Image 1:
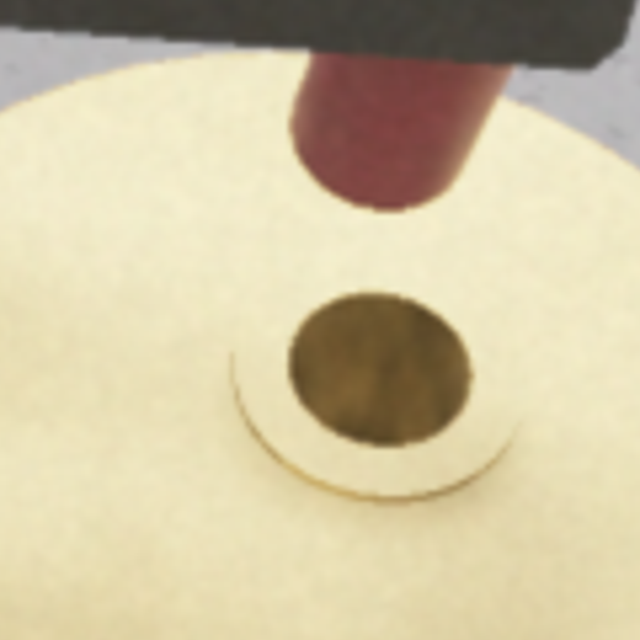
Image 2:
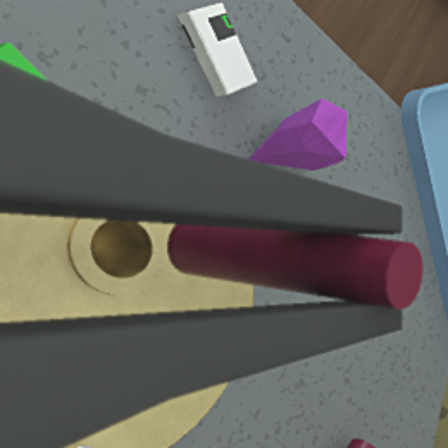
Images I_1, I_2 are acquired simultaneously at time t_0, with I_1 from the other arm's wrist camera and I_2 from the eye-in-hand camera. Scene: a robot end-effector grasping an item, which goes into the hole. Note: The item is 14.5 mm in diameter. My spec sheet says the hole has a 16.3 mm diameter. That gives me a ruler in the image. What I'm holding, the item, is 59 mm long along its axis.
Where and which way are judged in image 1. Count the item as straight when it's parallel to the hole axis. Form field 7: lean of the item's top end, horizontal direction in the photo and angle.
Right, 6°

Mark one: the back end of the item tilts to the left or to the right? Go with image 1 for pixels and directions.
right

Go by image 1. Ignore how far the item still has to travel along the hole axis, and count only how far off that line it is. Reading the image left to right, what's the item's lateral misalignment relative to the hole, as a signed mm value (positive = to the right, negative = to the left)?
-3.9 mm

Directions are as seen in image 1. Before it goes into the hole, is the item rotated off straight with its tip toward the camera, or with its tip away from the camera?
It's rotated with its tip away from the camera.

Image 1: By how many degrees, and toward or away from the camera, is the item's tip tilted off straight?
7 degrees, away from the camera.
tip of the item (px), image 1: [379, 131]
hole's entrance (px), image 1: [380, 368]
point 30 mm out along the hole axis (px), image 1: [423, 165]
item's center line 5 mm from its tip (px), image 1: [392, 100]
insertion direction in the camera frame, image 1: [0.01, 0.59, 0.81]
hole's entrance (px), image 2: [122, 248]
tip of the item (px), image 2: [193, 245]
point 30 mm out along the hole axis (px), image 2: [199, 246]
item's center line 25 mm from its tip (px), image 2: [277, 257]
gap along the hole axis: 33.3 mm
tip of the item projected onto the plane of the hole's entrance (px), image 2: [107, 247]
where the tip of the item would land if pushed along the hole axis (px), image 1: [335, 358]
